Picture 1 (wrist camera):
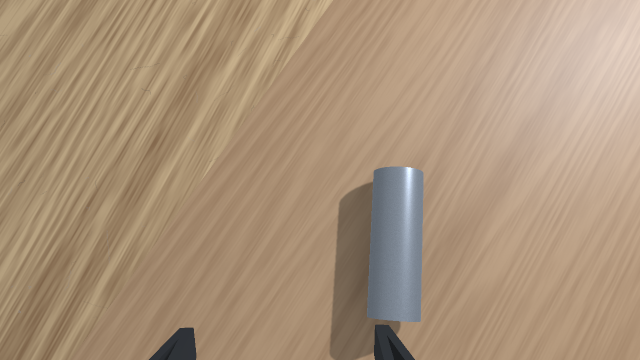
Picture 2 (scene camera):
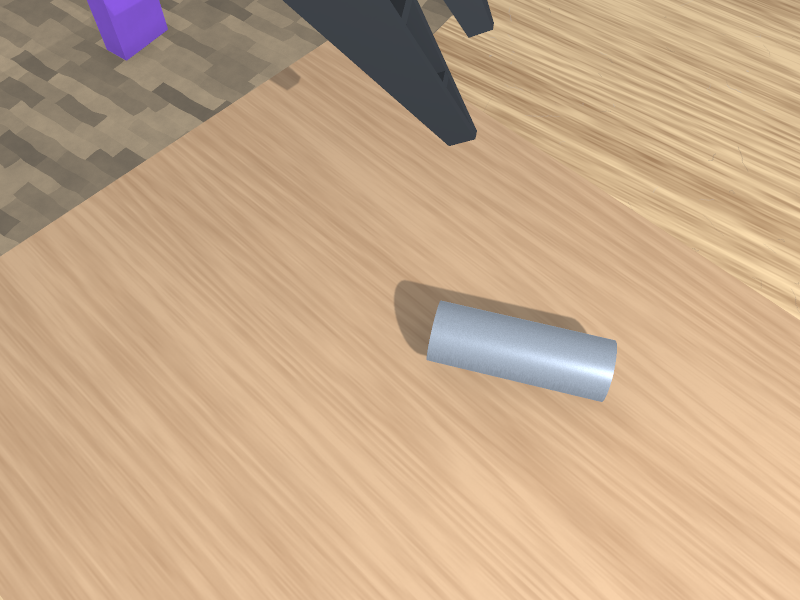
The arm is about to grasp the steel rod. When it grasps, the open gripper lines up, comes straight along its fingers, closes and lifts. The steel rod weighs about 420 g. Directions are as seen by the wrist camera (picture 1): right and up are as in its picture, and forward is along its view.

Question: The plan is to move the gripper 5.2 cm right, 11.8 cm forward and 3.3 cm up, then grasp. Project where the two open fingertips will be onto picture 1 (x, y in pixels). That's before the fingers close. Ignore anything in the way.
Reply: [343, 211] and [440, 210]

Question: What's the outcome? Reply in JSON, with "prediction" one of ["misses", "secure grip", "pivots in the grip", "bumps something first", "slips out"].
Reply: {"prediction": "secure grip"}

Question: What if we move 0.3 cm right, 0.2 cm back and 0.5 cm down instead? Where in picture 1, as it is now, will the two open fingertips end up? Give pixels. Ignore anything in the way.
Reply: [204, 359] and [386, 356]

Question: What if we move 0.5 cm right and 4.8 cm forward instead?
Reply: [240, 300] and [373, 298]

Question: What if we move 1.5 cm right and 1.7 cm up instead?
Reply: [244, 286] and [423, 283]

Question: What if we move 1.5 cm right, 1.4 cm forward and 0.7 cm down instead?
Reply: [250, 349] and [413, 346]

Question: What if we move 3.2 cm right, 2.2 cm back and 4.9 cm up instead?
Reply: [292, 186] and [504, 183]

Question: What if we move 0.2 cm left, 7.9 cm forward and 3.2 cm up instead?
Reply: [236, 219] and [351, 217]
